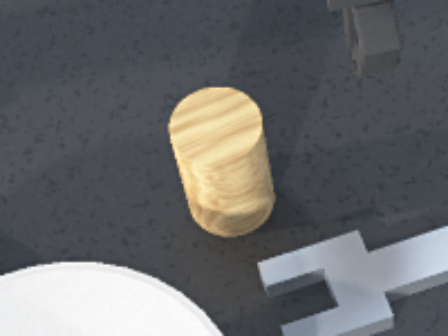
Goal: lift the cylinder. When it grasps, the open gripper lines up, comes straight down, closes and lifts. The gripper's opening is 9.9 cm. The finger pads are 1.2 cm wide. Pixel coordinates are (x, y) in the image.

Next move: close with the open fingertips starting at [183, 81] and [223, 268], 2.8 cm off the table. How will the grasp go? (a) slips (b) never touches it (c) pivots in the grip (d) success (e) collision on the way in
d
